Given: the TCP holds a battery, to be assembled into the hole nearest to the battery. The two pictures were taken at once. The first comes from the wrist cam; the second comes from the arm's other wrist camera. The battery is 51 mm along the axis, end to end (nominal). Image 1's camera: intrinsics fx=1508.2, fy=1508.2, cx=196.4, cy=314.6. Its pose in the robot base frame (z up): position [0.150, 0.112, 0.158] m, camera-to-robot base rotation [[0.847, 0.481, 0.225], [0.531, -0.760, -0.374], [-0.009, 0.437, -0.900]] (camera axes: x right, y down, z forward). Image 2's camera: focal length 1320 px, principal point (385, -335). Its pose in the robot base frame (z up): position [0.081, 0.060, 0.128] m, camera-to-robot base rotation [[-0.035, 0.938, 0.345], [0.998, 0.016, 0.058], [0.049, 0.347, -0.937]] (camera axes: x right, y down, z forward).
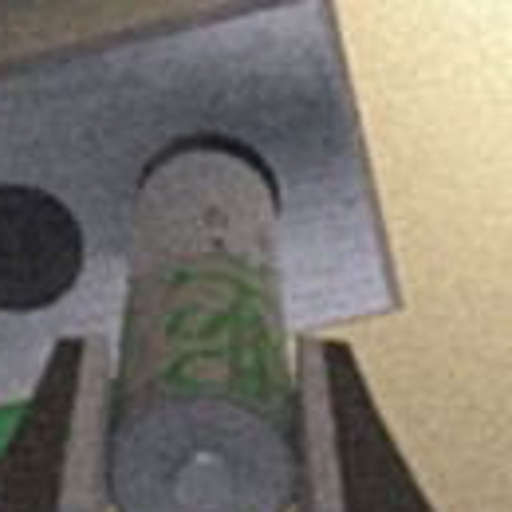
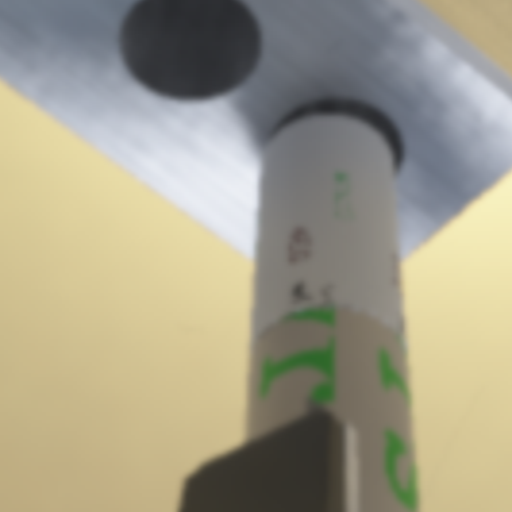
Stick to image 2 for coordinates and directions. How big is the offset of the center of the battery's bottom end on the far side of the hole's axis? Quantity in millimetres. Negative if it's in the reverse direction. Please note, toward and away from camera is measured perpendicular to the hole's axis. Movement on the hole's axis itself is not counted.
0
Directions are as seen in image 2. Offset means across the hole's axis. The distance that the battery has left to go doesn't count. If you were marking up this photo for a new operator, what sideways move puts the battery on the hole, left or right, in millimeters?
Right, 1 mm
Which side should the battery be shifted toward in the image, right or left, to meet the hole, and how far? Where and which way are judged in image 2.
Right, 1 mm
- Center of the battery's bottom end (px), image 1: (204, 216)
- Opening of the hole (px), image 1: (208, 201)
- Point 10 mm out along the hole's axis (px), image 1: (207, 239)
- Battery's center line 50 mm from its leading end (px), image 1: (201, 477)
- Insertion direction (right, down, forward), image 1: [0.01, -0.44, 0.90]
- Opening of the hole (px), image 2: (335, 154)
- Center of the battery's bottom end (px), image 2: (326, 166)
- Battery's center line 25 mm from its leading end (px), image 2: (328, 364)
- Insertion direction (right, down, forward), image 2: [-0.05, -0.35, 0.94]
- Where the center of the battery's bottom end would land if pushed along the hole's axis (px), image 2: (326, 155)
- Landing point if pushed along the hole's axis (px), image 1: (204, 210)
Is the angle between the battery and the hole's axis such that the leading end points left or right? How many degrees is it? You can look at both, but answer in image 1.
0°
